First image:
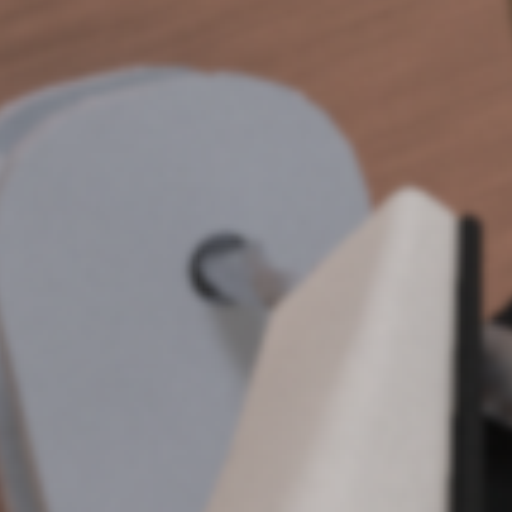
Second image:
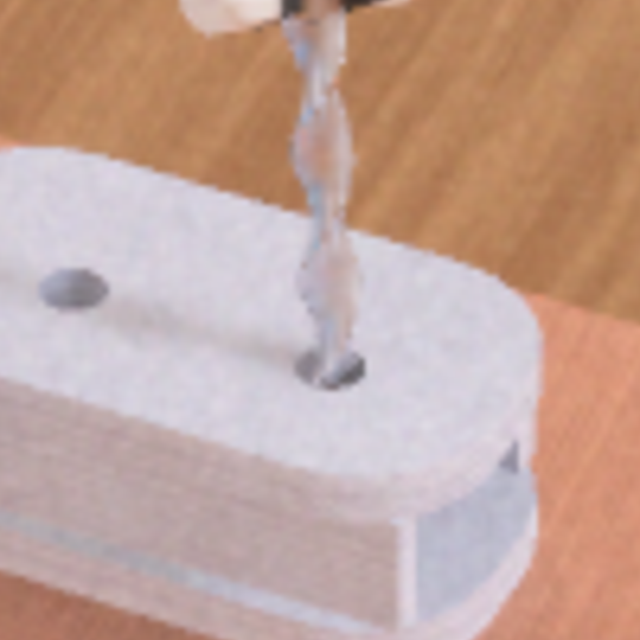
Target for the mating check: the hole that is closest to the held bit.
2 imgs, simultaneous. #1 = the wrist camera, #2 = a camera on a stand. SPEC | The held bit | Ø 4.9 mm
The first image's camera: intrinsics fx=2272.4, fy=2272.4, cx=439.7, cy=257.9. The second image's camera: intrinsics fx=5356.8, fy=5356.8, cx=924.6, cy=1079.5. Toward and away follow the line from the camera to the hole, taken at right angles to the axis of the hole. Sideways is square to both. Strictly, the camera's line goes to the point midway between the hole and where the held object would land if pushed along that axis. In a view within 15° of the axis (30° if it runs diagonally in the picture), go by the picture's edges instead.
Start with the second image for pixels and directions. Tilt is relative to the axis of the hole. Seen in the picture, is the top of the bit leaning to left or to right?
left
